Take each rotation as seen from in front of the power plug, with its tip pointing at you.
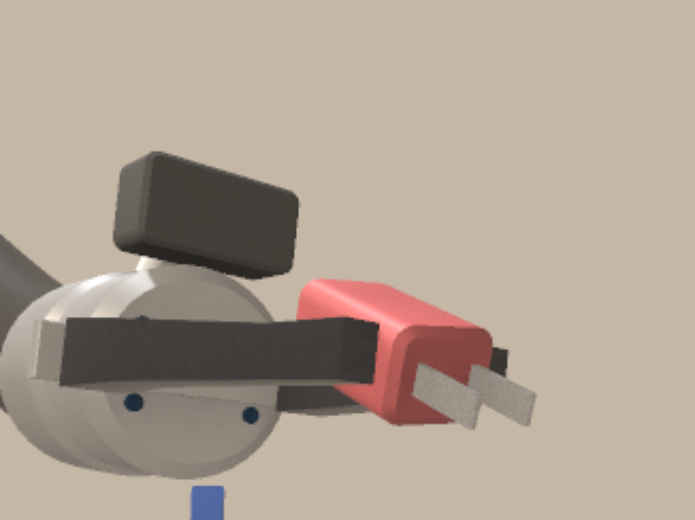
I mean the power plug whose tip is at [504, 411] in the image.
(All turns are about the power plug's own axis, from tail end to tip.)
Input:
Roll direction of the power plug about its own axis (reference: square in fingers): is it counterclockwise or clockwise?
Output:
Counterclockwise
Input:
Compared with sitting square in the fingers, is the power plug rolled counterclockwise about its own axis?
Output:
Yes
